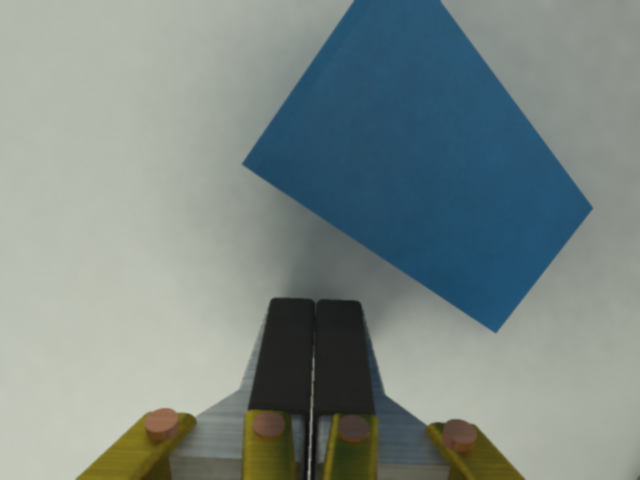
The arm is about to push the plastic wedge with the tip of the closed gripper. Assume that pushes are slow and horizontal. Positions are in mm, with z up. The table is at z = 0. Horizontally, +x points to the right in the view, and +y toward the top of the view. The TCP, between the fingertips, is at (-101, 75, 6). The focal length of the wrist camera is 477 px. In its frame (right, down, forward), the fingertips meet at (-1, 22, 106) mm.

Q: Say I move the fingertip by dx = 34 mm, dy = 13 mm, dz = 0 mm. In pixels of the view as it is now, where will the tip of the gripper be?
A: (469, 277)

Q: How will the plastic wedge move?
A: It slides, and turns counterclockwise by about 30° (seen from above).
